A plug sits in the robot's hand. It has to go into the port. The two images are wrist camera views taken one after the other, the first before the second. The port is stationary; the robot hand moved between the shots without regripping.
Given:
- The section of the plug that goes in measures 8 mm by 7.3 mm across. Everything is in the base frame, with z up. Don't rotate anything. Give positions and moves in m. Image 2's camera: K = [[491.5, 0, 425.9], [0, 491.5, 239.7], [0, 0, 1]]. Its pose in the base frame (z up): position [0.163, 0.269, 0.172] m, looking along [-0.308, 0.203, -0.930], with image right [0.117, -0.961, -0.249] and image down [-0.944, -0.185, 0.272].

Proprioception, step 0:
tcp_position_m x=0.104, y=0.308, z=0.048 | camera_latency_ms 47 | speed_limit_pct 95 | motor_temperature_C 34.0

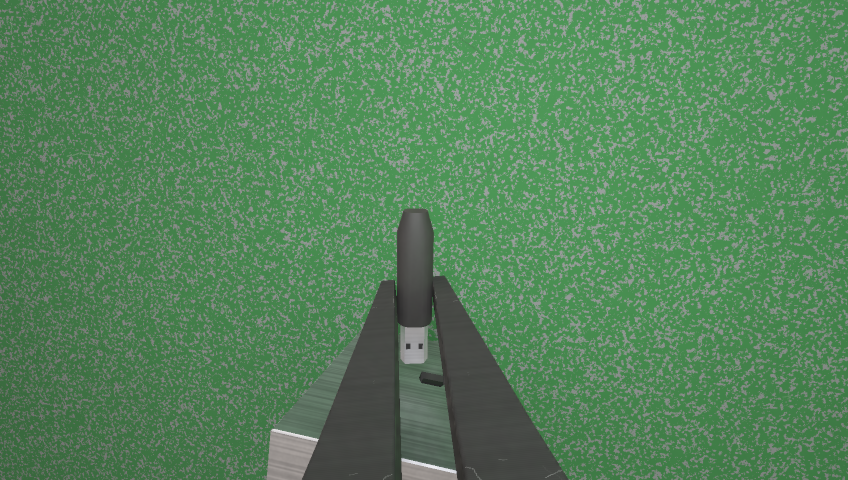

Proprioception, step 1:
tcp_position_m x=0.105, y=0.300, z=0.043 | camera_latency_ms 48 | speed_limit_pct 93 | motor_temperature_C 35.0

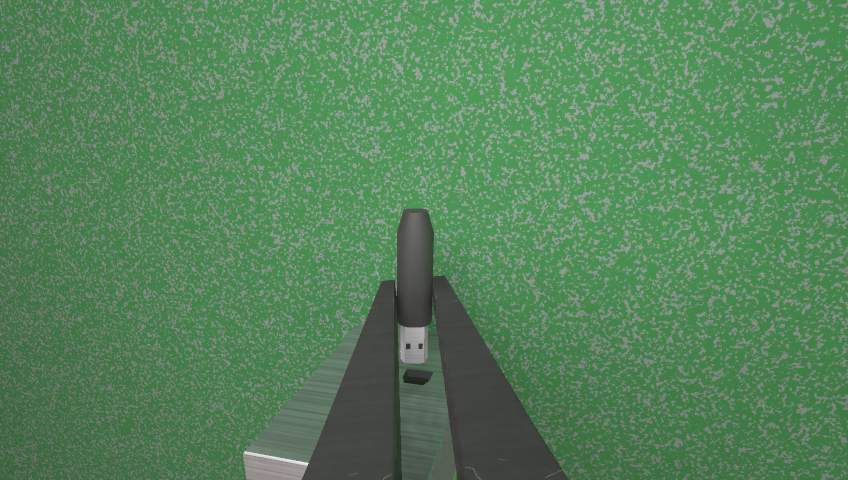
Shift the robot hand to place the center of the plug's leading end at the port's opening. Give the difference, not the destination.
x=-0.007, y=-0.001, z=-0.001

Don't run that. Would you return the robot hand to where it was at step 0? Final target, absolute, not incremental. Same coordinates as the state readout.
x=0.104, y=0.308, z=0.048

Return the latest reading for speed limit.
93%
